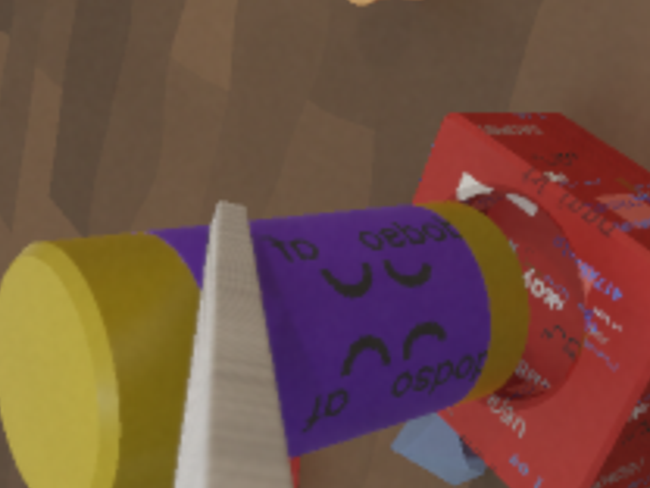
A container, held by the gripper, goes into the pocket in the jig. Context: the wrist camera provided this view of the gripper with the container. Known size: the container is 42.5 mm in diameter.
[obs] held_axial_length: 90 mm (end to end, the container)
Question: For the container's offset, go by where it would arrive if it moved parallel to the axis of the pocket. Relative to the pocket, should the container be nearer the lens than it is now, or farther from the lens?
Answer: Farther

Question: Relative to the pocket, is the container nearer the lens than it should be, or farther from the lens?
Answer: Nearer

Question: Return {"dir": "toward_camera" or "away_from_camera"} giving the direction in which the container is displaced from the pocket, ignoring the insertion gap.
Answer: {"dir": "toward_camera"}

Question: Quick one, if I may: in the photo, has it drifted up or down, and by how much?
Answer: Up, 1.2 mm

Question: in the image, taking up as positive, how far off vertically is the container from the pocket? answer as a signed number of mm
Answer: +1.2 mm
